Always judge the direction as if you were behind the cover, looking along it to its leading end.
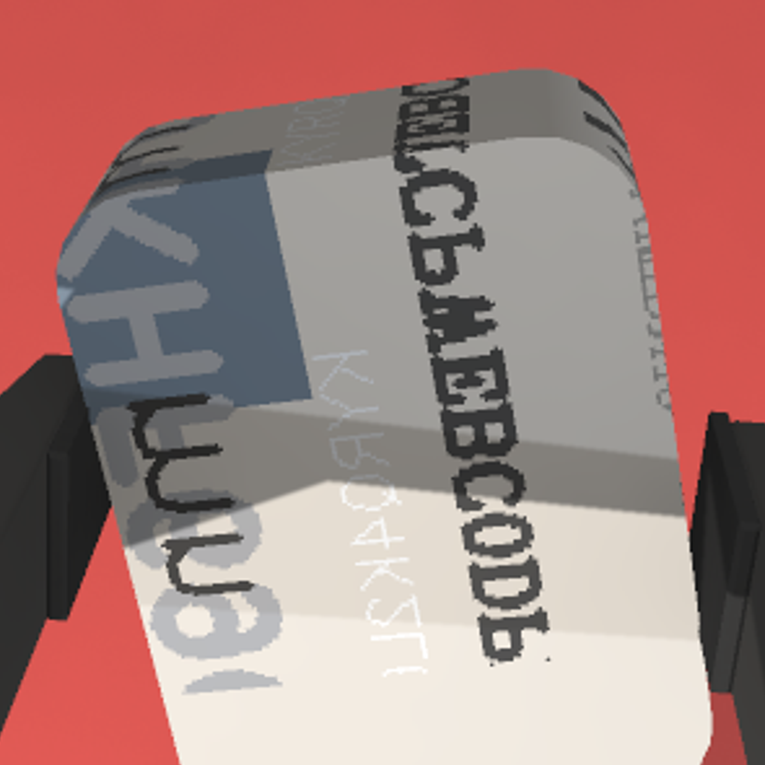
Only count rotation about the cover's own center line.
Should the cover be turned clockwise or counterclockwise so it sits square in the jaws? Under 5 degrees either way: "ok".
clockwise

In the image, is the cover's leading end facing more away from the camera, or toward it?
away

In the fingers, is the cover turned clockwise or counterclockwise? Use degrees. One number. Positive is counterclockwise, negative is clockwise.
14
